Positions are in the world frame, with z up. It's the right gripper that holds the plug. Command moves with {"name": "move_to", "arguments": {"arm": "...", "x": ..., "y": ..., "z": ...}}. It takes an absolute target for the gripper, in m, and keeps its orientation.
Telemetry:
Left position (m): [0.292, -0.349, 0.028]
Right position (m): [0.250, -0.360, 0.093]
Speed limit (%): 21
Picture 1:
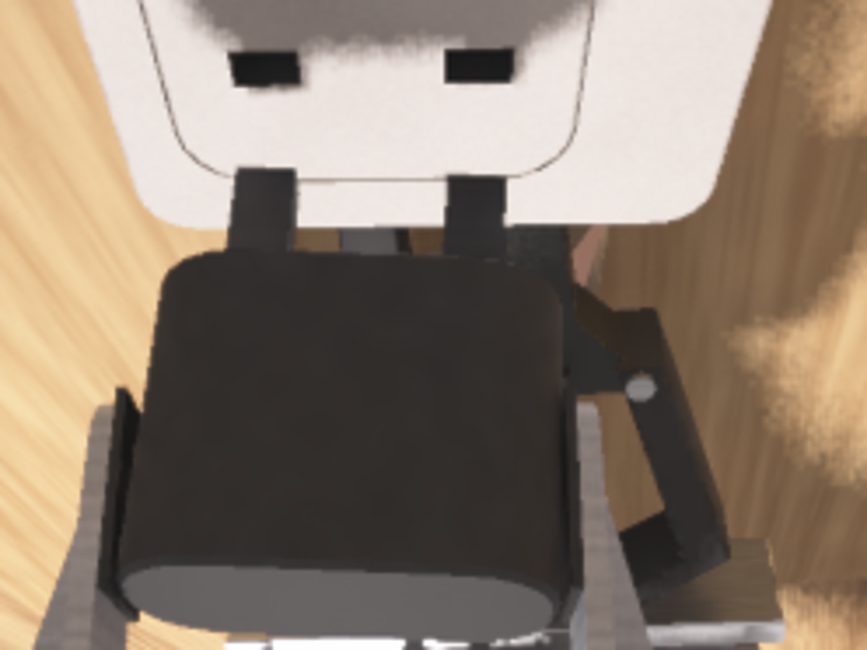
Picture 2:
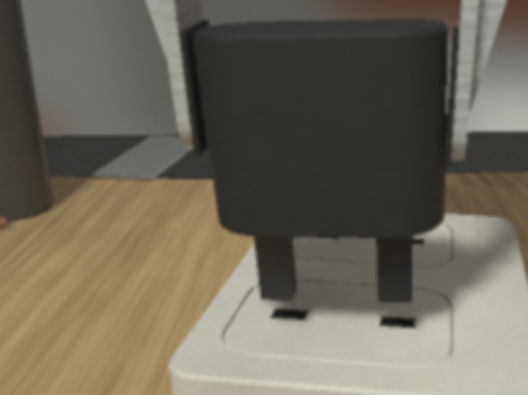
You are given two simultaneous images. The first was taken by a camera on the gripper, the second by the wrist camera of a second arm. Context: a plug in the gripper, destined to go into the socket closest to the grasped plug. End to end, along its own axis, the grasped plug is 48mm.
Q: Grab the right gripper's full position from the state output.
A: [0.250, -0.360, 0.093]
